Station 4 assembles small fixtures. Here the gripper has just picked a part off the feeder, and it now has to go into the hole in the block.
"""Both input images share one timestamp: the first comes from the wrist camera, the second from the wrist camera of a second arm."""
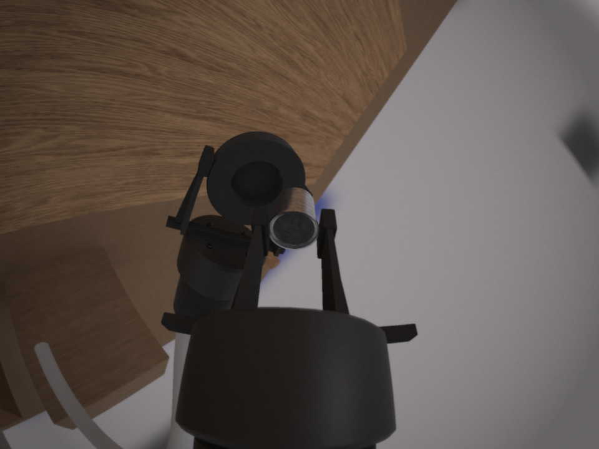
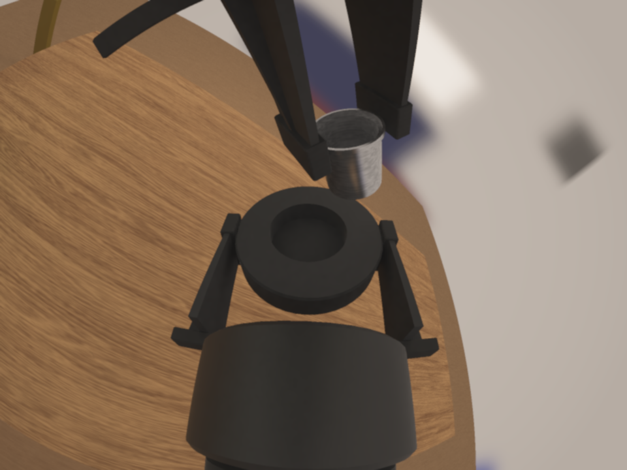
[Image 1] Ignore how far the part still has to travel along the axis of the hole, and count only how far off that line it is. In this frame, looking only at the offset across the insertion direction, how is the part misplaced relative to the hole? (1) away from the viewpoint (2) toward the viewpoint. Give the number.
1

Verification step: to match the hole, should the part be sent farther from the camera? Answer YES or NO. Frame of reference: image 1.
NO

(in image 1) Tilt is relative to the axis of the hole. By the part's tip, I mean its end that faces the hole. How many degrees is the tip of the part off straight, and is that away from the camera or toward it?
5°, away from the camera

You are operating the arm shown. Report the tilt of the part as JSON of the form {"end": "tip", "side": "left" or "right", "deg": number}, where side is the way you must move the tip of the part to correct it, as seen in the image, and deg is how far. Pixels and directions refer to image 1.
{"end": "tip", "side": "left", "deg": 16}

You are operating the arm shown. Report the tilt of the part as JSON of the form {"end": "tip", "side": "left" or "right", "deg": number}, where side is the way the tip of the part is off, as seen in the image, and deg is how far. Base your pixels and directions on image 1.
{"end": "tip", "side": "right", "deg": 16}
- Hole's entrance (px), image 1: (257, 185)
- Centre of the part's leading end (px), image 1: (295, 203)
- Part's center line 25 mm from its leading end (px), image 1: (293, 228)
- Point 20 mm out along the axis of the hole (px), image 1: (261, 200)
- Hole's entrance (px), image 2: (308, 229)
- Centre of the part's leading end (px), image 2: (354, 179)
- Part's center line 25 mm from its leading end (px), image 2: (347, 132)
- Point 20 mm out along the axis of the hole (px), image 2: (309, 198)
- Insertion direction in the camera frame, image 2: [-0.04, 0.65, 0.76]
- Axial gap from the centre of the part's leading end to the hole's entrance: 25.5 mm
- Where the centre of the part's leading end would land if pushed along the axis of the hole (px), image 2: (346, 219)
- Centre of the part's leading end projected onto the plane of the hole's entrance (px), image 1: (285, 184)
